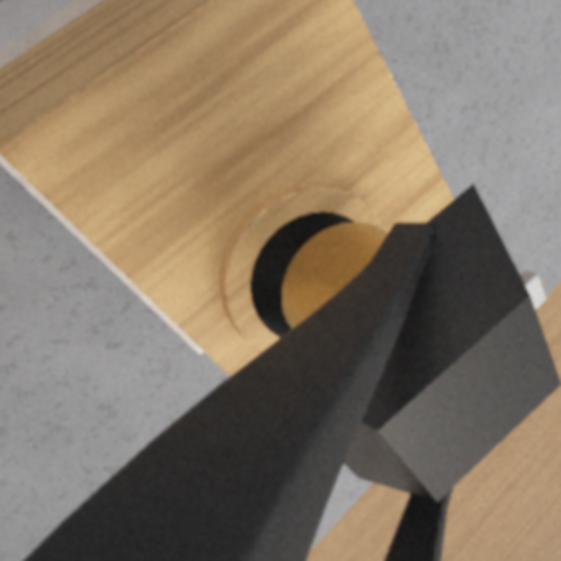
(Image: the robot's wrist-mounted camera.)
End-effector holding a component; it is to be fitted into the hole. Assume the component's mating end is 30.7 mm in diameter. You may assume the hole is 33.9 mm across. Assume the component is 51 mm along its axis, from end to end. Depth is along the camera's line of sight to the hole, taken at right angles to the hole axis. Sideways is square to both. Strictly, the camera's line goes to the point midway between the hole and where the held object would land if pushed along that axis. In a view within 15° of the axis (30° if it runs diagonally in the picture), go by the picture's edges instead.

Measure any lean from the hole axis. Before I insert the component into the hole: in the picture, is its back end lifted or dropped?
Dropped
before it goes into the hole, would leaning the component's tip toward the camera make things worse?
yes
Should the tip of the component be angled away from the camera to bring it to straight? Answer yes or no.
yes
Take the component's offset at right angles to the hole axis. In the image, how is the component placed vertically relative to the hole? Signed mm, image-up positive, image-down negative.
+2.7 mm
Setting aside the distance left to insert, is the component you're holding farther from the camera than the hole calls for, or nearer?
Nearer
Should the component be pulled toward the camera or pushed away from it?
pushed
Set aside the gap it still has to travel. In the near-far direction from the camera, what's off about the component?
It's too near the camera.
